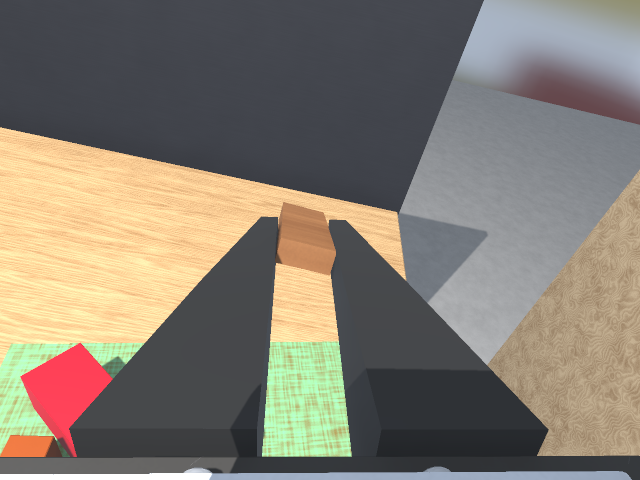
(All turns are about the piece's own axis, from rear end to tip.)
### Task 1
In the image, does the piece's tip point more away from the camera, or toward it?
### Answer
away

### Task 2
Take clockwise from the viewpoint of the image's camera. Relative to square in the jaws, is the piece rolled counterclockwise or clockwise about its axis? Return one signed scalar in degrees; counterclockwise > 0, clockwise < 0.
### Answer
-12.3
